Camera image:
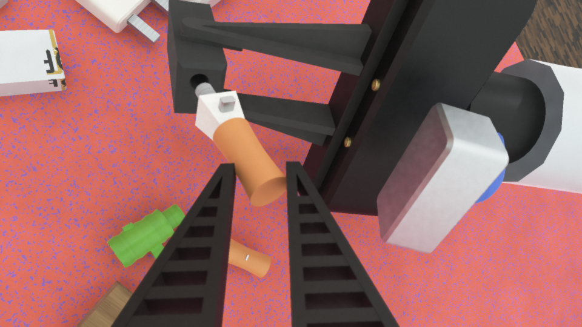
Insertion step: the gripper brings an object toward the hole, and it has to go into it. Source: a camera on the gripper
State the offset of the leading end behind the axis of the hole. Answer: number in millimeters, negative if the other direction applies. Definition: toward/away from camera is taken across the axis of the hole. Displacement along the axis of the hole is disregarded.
-1.5

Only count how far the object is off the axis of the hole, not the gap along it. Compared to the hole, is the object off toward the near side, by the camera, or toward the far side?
Toward the near side, 1.5 mm.

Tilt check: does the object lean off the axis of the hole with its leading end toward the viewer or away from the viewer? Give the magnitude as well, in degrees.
Toward, 7°

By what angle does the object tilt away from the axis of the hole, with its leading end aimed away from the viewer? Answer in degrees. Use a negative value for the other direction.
-7

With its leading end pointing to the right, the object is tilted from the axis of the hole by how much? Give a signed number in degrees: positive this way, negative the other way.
-15

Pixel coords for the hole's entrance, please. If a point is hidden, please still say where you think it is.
(199, 82)

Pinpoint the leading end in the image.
(203, 89)

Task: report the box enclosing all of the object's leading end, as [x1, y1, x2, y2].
[194, 82, 211, 96]

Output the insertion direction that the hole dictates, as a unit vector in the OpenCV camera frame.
[-0.27, -0.71, 0.65]

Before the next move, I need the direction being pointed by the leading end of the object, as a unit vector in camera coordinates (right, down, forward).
[-0.51, -0.71, 0.49]

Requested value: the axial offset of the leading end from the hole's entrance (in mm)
7.3 mm

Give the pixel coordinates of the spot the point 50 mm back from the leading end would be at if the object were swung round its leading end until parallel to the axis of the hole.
(222, 184)

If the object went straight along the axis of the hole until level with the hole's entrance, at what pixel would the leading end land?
(201, 78)
